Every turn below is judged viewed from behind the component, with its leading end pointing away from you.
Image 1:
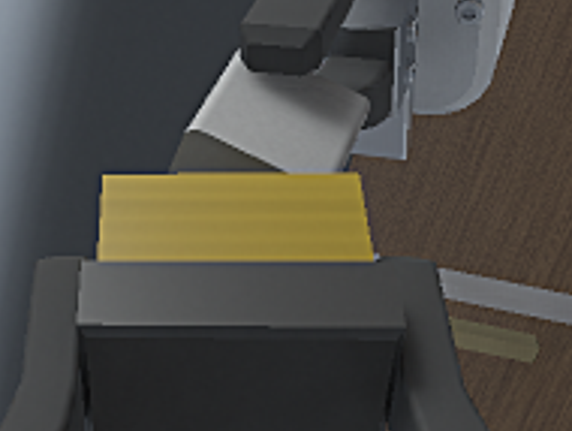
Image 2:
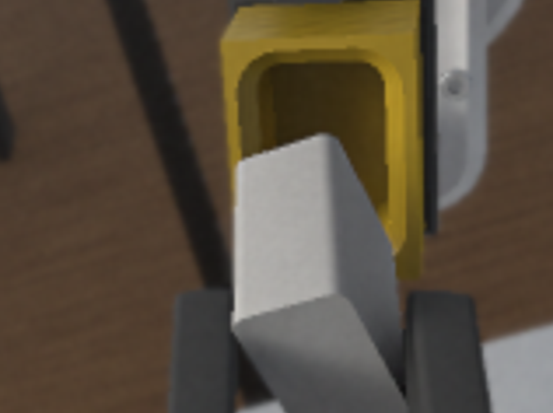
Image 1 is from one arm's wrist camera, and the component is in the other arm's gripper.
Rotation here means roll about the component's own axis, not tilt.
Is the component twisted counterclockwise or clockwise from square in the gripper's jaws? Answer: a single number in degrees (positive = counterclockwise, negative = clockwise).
+22.8
